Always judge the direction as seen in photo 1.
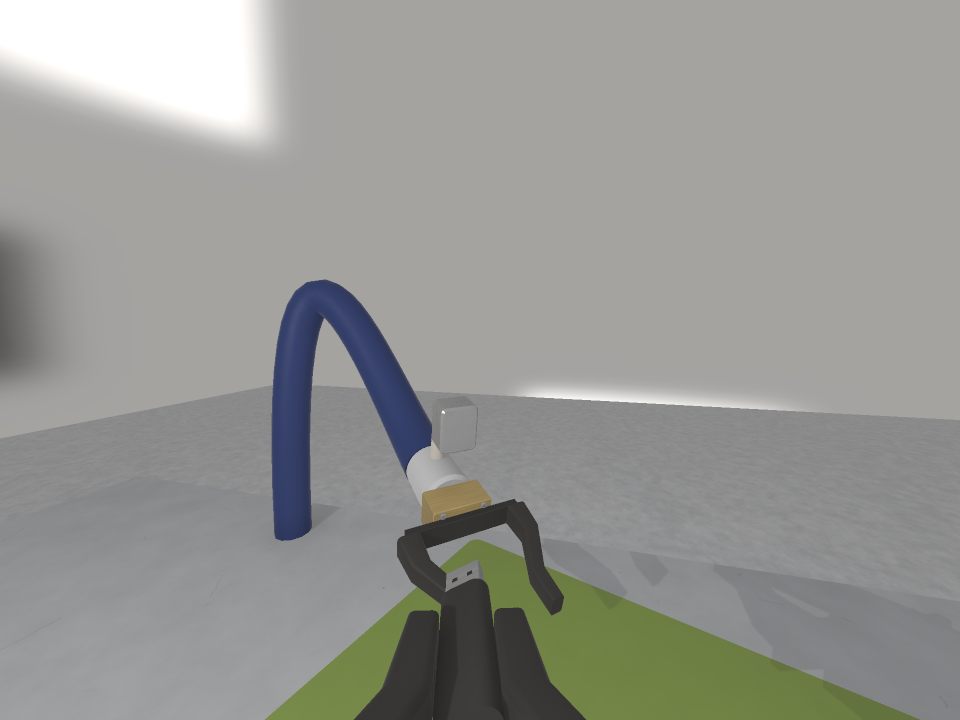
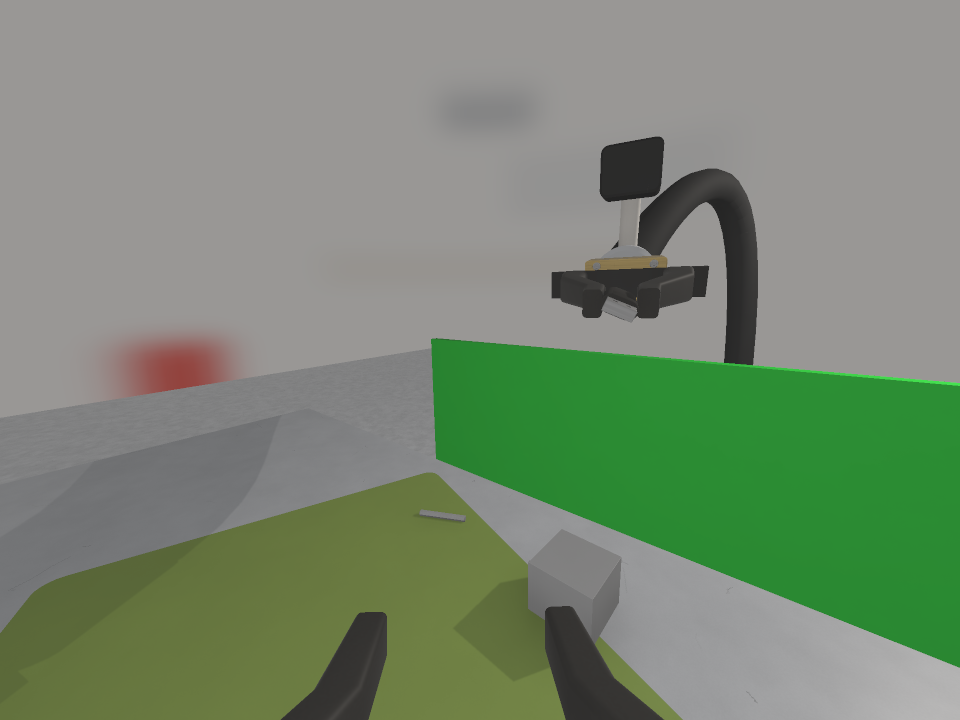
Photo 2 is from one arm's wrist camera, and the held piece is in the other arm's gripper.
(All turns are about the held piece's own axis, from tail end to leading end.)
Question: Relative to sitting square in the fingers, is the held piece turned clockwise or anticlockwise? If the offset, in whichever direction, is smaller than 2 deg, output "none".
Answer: anticlockwise

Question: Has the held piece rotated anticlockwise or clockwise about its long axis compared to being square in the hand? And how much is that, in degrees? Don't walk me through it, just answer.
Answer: 24 deg anticlockwise
